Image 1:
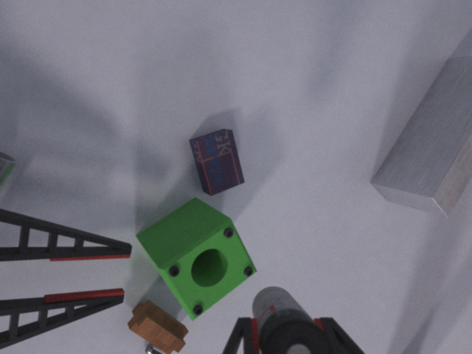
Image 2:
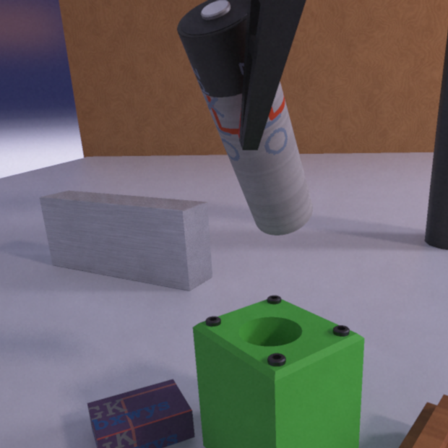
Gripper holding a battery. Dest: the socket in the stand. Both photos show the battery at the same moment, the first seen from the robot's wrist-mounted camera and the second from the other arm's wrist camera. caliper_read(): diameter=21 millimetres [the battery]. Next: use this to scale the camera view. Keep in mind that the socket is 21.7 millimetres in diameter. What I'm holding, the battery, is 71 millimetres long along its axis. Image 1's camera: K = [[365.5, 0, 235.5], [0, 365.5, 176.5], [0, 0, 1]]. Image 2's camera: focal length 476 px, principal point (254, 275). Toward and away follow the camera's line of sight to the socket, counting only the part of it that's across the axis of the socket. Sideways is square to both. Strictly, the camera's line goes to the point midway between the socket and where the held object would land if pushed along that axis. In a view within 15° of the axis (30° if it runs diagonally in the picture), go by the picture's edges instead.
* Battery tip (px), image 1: (273, 308)
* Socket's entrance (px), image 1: (209, 267)
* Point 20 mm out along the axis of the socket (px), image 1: (226, 283)
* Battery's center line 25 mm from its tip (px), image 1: (279, 320)
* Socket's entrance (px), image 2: (270, 330)
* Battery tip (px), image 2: (283, 213)
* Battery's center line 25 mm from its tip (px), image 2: (265, 158)
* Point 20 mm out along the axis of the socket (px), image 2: (268, 276)
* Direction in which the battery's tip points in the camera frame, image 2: [0.28, 0.60, 0.75]
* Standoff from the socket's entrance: 36.0 mm
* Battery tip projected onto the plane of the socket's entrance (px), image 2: (285, 306)
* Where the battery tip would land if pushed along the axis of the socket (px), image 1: (238, 277)
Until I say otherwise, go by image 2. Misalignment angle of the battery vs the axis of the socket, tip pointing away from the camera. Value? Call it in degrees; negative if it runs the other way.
31
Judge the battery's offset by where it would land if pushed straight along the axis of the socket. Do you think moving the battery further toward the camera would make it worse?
No
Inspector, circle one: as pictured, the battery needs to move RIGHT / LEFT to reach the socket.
Left
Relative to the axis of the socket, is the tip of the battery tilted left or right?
Right
